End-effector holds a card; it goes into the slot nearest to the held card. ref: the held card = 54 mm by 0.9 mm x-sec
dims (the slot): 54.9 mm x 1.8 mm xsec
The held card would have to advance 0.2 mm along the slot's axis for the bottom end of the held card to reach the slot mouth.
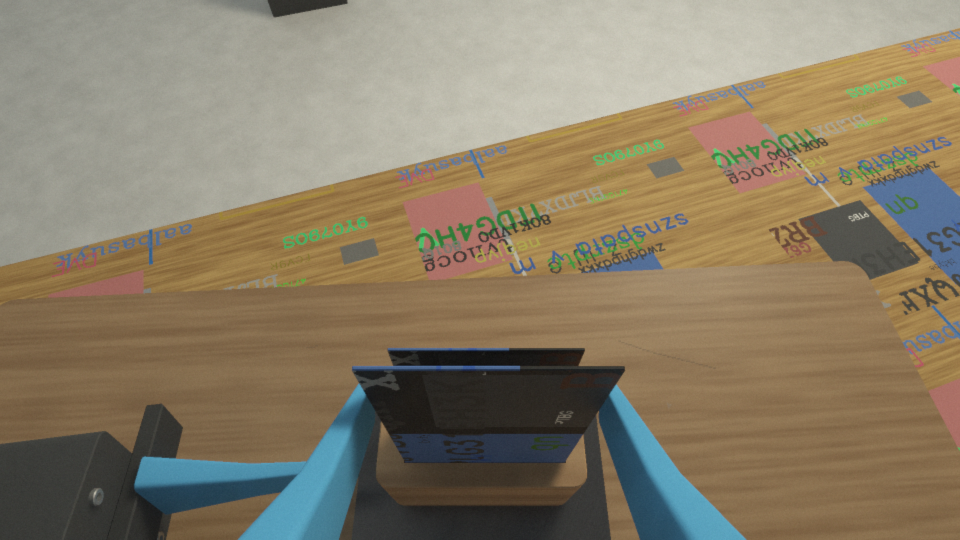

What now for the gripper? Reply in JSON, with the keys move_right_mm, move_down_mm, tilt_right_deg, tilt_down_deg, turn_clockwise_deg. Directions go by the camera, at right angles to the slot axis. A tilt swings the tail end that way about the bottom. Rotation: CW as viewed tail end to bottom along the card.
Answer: {"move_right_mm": 0.0, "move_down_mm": -0.3, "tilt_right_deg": 0, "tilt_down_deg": 0, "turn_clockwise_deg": 0}
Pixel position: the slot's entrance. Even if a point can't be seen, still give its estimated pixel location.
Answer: (484, 460)
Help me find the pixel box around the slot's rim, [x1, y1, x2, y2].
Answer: [405, 457, 564, 462]
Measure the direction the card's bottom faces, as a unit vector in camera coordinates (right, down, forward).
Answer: [0.00, 0.53, 0.85]
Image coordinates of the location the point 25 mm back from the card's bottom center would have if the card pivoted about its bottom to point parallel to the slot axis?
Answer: (485, 443)
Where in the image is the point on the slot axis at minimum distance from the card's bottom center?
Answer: (485, 460)
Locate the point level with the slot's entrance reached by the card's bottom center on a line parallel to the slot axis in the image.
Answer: (484, 461)
